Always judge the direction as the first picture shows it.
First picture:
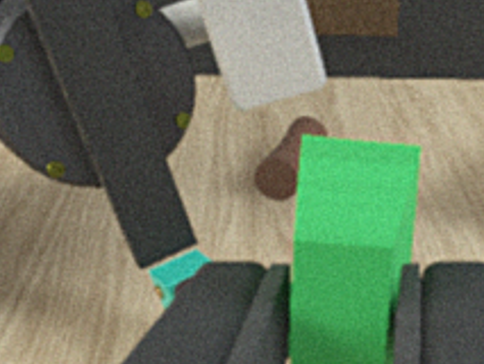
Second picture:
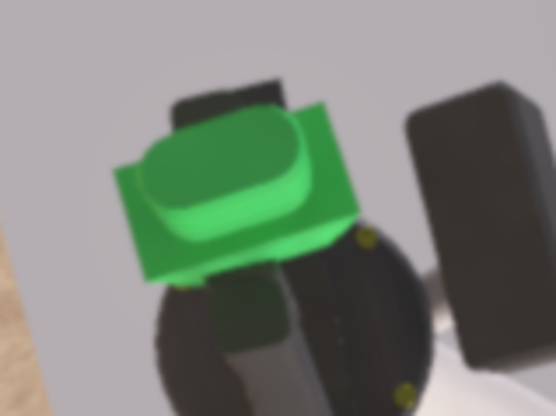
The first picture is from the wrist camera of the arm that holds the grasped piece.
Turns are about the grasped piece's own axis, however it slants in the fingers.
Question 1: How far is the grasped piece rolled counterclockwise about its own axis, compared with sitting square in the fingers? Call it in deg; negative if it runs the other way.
-5
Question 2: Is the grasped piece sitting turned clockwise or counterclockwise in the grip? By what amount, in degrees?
5° clockwise
